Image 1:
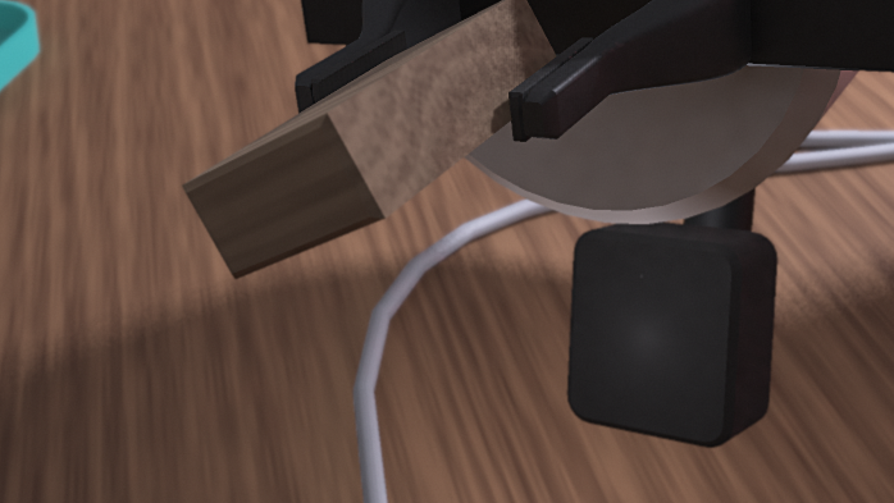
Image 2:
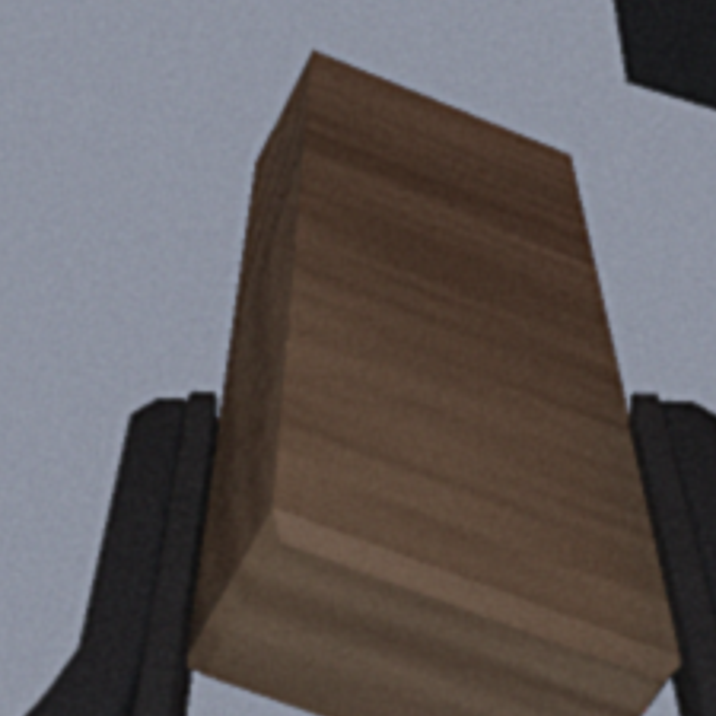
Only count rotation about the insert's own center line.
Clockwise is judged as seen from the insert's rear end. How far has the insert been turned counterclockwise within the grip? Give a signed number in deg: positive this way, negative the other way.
-25.4
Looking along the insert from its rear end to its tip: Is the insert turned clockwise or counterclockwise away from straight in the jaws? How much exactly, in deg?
25.4° clockwise
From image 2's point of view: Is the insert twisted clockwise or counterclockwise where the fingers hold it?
clockwise
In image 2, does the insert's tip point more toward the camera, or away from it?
away
